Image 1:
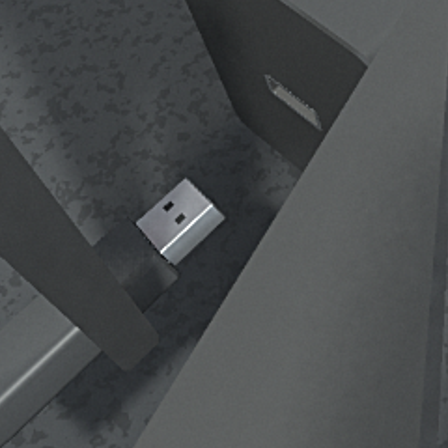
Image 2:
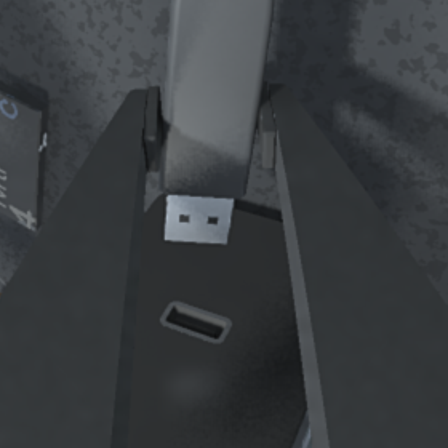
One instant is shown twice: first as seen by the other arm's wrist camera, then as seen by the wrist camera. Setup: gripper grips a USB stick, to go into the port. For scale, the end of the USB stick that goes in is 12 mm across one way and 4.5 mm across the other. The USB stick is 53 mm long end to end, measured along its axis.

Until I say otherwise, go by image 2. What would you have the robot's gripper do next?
Tilt the USB stick's rear end 5° left and 4° toward the camera, pivoting on its tip. Turn it 24° clockwise, as seen from its rear end. Shift the USB stick 2.8 mm toward the camera. Then guide it straight in.
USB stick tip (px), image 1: (206, 196)
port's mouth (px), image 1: (293, 102)
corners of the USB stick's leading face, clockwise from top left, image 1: (185, 176), (213, 203), (226, 217), (199, 190)
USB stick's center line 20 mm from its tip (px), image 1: (117, 278)
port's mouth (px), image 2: (195, 322)
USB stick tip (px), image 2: (195, 235)
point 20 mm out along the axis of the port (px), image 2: (195, 258)
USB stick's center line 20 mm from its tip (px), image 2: (205, 147)
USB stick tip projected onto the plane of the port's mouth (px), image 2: (196, 312)
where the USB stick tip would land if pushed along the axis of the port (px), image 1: (299, 111)
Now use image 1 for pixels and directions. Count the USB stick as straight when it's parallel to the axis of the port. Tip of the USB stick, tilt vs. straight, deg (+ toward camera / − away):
7°
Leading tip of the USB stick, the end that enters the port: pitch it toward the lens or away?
Away
